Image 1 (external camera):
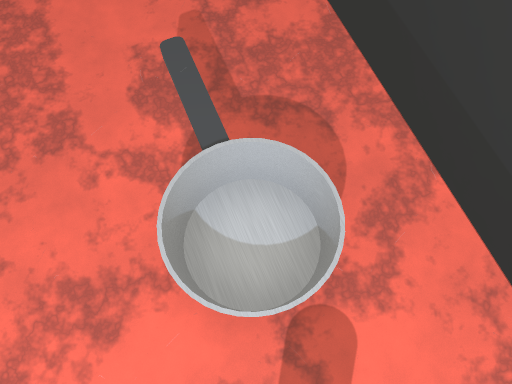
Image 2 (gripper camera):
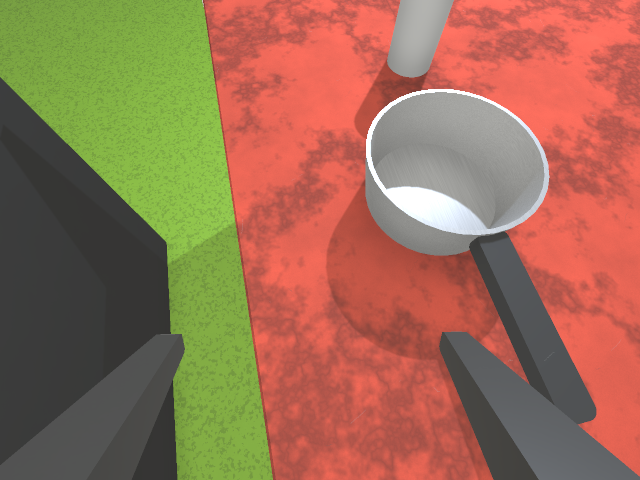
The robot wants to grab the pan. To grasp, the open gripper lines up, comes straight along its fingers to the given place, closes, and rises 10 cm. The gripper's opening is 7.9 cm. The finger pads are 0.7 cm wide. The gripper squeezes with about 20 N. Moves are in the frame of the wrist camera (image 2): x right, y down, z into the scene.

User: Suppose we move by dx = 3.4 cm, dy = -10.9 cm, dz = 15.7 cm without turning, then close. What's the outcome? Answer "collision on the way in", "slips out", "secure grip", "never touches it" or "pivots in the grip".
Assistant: pivots in the grip
